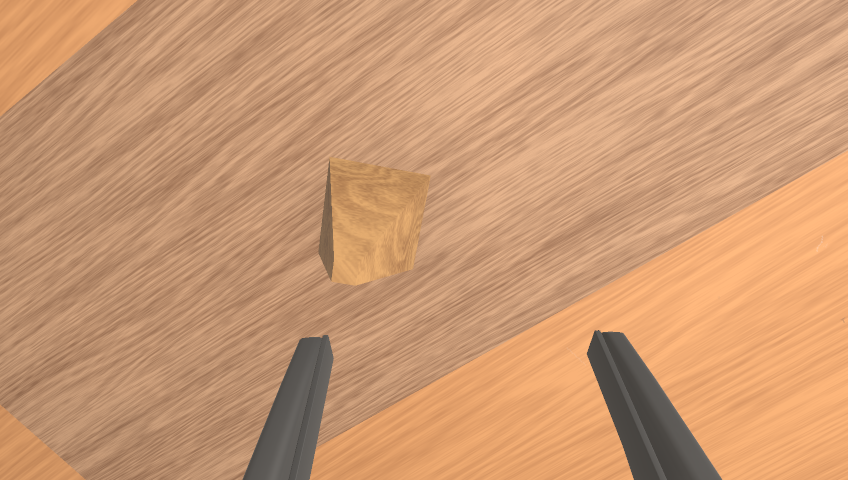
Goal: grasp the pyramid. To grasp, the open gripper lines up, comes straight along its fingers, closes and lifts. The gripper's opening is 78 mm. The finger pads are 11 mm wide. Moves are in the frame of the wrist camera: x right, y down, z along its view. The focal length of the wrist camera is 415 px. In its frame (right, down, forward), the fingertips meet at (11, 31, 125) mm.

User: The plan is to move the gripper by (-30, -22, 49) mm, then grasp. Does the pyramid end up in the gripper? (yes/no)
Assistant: yes
